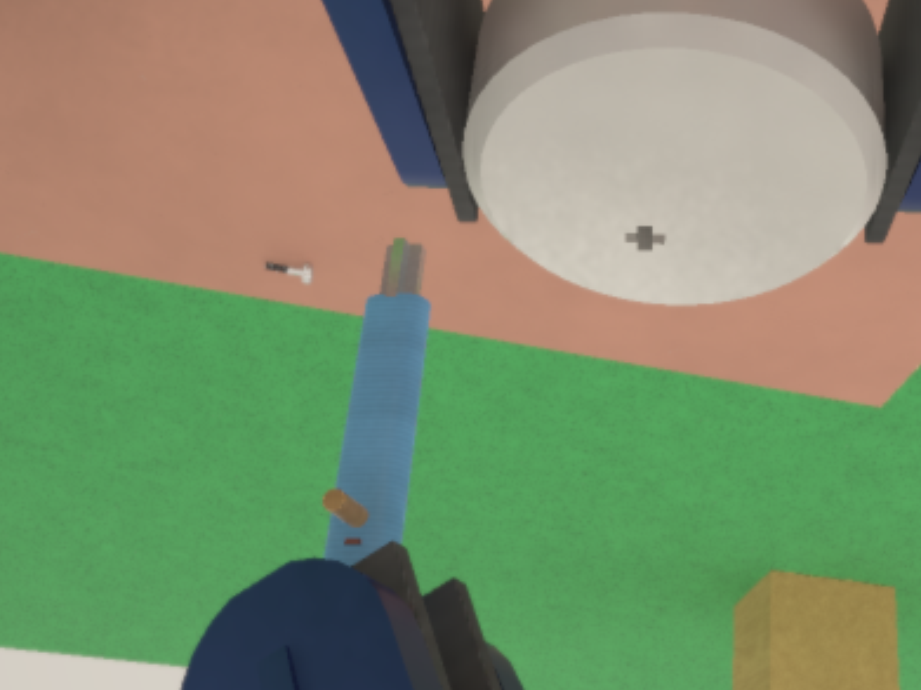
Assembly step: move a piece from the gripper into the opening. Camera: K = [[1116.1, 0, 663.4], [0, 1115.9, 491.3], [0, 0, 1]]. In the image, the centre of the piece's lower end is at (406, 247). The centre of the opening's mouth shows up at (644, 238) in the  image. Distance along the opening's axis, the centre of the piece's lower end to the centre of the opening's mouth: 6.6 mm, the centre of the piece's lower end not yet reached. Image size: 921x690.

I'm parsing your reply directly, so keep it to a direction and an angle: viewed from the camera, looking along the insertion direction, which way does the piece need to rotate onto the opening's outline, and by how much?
clockwise 11°

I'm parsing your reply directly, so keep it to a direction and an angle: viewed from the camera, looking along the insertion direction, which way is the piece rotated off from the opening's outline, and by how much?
counterclockwise 11°

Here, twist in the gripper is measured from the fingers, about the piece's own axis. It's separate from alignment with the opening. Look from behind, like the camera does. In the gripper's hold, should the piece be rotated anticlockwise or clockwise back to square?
It should be rotated anticlockwise by 13 degrees.

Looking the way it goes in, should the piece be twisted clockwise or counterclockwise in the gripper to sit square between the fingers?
It should be twisted counterclockwise in the gripper.

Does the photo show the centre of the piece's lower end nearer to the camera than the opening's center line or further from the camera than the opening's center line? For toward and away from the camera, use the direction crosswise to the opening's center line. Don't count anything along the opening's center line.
nearer

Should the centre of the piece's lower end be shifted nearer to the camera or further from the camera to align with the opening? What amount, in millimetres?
1.2 mm further

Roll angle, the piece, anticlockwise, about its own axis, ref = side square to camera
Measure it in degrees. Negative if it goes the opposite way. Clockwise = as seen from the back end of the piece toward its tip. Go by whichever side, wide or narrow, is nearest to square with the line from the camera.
+27

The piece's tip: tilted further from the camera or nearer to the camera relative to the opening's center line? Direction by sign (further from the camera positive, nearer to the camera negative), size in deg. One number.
-6

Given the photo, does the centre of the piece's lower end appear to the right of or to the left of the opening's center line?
left

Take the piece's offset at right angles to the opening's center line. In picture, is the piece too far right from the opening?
No
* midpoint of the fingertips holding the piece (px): (338, 617)
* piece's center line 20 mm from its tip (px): (381, 420)
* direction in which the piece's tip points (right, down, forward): [0.05, -0.94, 0.32]
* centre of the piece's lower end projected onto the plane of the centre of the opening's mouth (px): (415, 198)
